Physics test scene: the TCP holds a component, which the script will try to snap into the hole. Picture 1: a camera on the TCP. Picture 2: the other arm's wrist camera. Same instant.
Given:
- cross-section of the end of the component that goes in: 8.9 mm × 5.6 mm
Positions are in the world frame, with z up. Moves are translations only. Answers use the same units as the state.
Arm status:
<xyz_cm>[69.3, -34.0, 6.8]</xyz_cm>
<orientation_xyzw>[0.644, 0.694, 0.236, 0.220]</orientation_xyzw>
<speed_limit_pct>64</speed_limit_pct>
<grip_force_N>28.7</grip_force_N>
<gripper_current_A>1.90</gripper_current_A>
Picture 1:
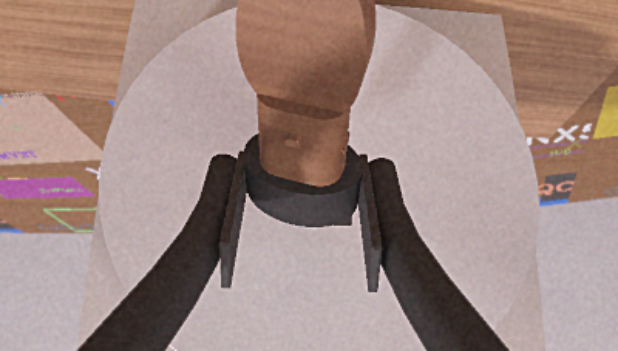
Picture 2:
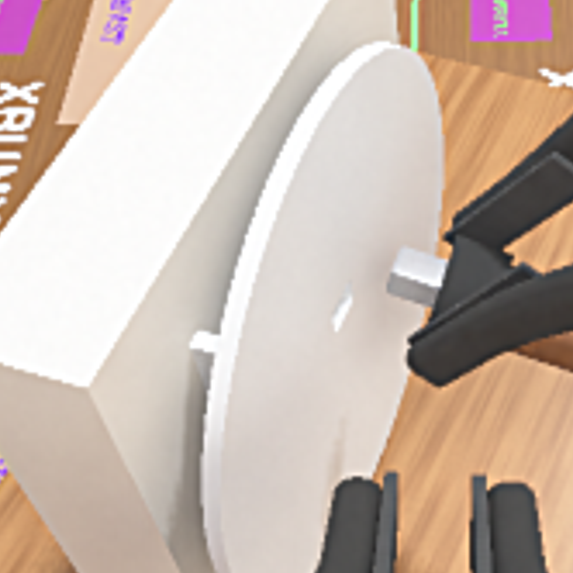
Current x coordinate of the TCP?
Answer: 69.3
